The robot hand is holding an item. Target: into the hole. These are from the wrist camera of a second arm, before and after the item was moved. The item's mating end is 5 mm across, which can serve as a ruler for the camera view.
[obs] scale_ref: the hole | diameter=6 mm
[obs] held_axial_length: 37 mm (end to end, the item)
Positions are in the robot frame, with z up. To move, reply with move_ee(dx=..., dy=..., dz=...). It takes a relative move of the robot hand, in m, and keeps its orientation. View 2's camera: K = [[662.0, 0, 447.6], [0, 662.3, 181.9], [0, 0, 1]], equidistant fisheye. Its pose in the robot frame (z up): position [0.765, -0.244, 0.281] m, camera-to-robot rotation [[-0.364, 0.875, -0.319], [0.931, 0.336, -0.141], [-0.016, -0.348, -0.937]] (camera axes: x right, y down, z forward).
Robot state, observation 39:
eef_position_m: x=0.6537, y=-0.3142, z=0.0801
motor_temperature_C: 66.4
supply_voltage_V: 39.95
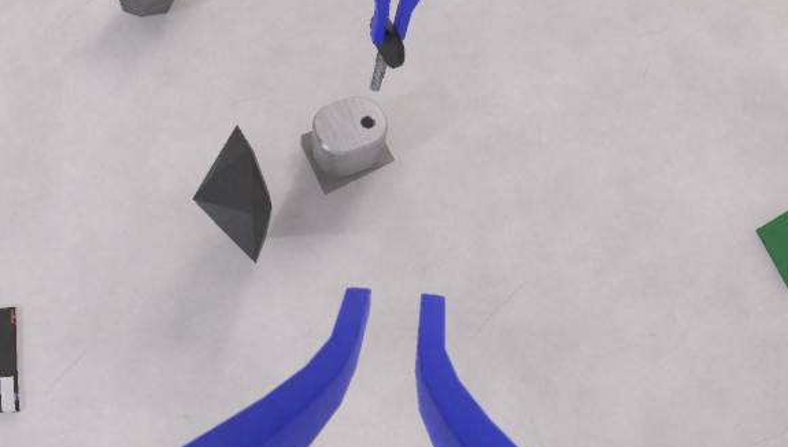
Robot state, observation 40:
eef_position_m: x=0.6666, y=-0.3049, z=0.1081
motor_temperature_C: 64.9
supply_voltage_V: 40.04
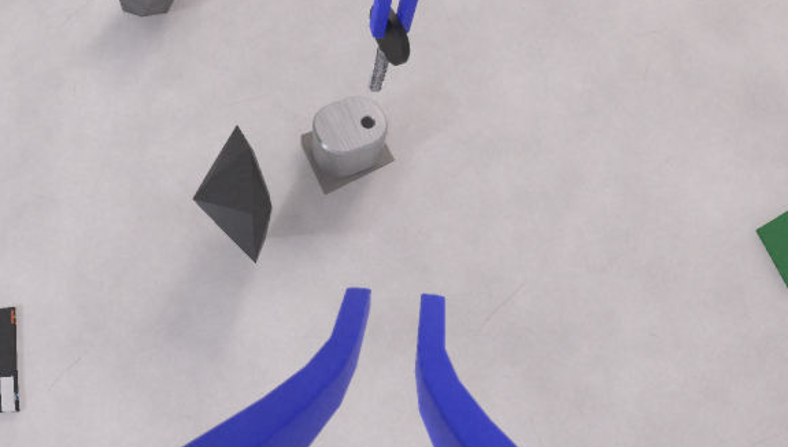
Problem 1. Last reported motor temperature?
64.9 C

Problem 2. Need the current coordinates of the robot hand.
x=0.6666, y=-0.3049, z=0.1081

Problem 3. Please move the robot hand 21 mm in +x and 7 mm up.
move_ee(dx=0.0210, dy=0.0000, dz=0.0070)
